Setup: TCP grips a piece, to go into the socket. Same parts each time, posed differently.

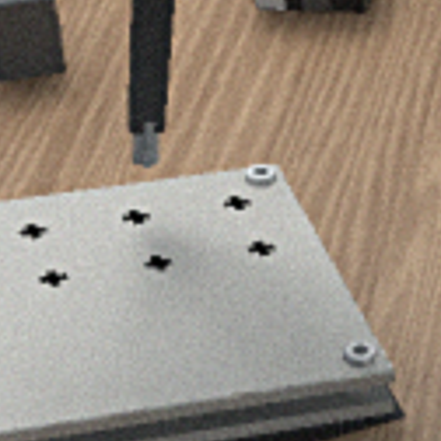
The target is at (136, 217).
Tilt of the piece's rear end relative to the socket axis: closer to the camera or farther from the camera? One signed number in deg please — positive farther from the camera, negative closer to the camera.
8

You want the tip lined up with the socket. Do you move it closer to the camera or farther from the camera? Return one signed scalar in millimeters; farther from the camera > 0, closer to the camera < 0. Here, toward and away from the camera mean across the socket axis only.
-1

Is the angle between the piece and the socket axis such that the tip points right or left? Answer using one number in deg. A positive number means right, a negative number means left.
-3

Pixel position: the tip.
(144, 162)

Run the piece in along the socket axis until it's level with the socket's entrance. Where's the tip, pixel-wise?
(144, 215)

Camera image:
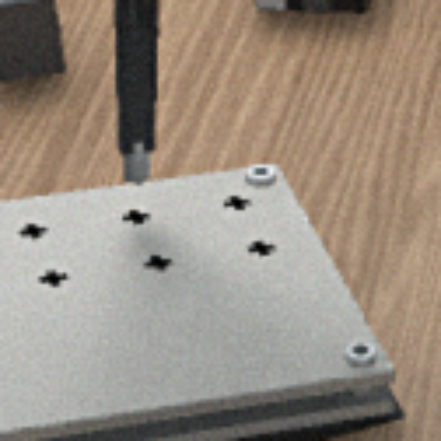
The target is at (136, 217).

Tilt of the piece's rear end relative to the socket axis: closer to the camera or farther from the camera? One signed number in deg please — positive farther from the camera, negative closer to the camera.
0

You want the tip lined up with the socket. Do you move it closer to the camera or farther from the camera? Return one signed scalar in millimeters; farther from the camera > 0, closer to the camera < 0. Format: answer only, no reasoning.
0

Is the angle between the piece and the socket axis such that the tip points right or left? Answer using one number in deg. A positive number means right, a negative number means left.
0

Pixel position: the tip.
(136, 178)

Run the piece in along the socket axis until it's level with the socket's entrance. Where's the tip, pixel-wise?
(136, 217)

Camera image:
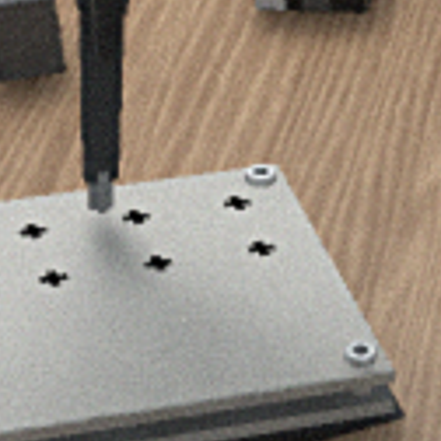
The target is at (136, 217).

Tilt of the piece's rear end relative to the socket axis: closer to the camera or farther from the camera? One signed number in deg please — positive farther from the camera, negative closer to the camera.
-2

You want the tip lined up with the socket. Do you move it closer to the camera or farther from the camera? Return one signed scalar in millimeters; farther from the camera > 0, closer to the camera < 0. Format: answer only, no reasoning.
2

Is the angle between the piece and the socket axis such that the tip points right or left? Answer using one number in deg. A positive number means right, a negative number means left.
-1

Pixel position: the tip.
(100, 206)

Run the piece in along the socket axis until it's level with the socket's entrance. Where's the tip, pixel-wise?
(100, 221)

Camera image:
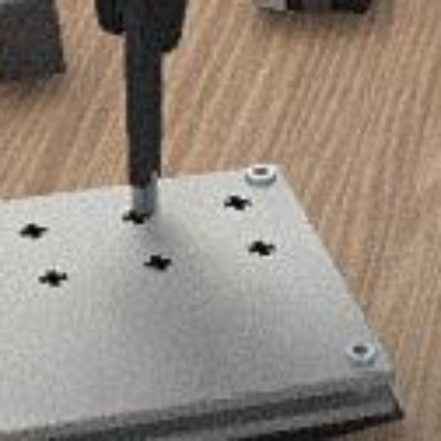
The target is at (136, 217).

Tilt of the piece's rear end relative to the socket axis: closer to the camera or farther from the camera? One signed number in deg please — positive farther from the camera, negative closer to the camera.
3

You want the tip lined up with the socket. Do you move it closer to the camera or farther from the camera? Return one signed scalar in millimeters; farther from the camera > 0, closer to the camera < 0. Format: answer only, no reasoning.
-2

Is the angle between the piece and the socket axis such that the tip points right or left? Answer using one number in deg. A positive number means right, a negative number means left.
1

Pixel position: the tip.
(145, 210)

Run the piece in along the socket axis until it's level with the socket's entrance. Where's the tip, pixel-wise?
(145, 212)

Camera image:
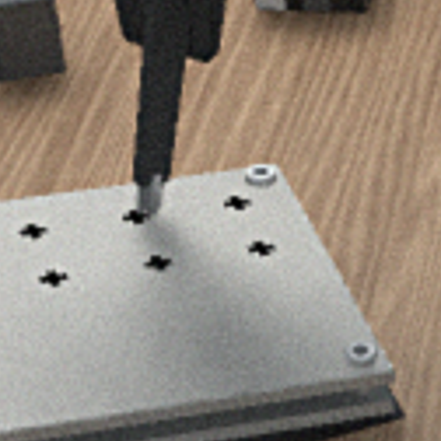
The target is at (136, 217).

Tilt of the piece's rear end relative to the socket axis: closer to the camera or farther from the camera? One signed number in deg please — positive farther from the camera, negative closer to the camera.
-2

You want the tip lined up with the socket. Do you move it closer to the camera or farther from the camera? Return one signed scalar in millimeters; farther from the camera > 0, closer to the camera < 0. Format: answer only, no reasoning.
1

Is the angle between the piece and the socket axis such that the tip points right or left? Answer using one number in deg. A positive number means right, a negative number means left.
-5

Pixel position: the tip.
(147, 208)

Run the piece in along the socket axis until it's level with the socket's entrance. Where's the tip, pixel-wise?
(147, 218)

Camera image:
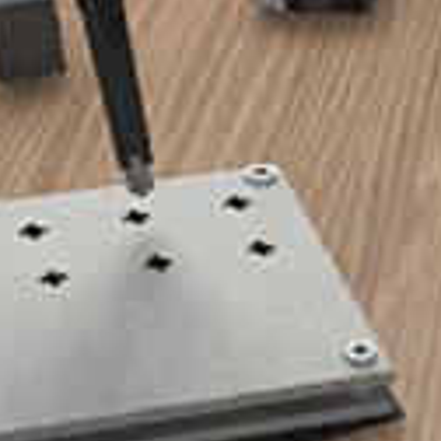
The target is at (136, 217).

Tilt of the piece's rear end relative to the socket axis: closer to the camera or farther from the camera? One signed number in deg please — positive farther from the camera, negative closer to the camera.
-4

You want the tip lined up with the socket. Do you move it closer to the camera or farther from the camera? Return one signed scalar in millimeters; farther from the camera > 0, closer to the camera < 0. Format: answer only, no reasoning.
5

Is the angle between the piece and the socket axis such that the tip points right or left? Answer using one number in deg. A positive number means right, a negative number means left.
10

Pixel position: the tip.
(141, 189)

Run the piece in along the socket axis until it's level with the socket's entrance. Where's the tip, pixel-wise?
(141, 229)

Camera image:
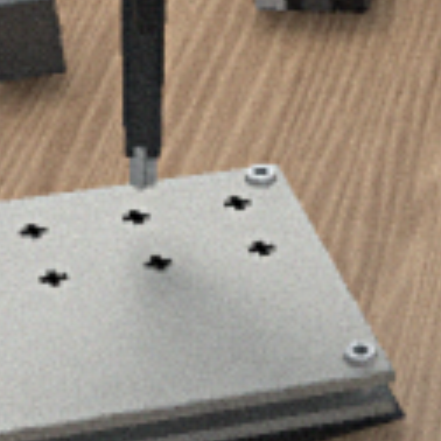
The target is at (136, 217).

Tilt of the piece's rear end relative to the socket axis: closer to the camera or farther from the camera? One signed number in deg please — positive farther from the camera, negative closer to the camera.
0

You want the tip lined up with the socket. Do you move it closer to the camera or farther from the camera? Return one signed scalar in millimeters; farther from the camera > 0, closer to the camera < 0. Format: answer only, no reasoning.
7

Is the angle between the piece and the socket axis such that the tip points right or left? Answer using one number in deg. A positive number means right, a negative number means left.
0

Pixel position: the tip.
(142, 183)

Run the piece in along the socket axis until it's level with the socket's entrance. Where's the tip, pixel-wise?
(142, 234)

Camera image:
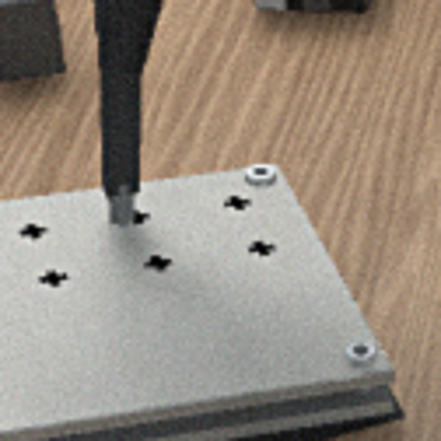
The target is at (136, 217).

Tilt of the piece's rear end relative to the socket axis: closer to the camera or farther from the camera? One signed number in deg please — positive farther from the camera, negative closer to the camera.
0

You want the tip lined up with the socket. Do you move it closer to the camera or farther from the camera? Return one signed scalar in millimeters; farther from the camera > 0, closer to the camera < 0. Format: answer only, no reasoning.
2

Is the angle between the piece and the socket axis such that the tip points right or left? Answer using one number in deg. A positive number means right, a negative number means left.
0

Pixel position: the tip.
(121, 220)

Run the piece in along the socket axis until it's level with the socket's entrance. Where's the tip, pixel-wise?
(121, 223)
